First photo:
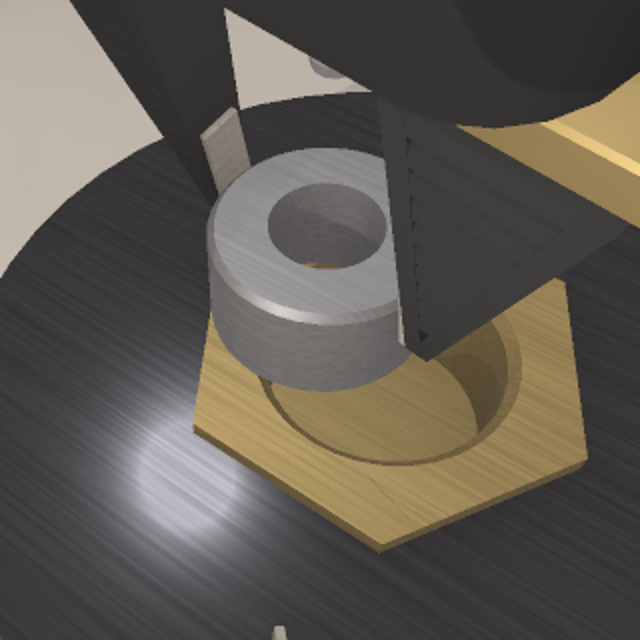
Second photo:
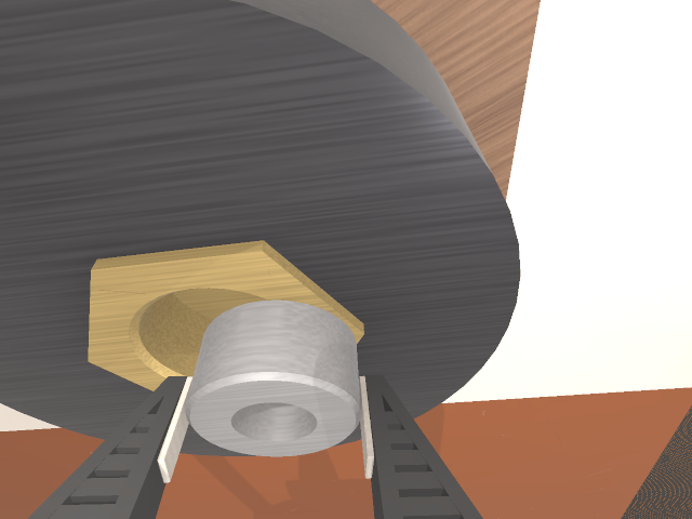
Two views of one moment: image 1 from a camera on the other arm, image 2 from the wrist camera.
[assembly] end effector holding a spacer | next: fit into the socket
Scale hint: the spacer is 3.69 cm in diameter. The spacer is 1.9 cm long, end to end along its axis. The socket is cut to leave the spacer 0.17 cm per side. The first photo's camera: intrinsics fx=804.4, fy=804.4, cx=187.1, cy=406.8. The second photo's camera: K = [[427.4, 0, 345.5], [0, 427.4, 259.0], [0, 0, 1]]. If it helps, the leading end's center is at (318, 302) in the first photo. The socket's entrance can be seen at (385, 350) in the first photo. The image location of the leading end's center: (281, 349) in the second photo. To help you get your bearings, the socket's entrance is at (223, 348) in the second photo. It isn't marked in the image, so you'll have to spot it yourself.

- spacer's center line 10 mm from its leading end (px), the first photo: (322, 262)
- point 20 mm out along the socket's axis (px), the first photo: (405, 269)
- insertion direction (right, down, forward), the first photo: [0.07, 0.53, 0.85]
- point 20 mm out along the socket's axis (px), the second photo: (207, 427)
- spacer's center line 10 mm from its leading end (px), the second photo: (277, 387)
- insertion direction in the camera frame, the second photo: [-0.03, -0.69, 0.72]
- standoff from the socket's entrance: 1 mm
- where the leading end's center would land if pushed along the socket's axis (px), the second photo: (281, 345)
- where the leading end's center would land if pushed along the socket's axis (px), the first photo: (317, 307)
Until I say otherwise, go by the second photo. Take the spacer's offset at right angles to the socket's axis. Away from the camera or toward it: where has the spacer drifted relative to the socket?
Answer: Toward it
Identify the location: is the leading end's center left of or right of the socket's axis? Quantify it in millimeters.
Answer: 14 mm right
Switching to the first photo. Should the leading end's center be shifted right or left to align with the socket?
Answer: right
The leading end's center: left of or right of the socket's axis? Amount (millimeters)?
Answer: 12 mm left
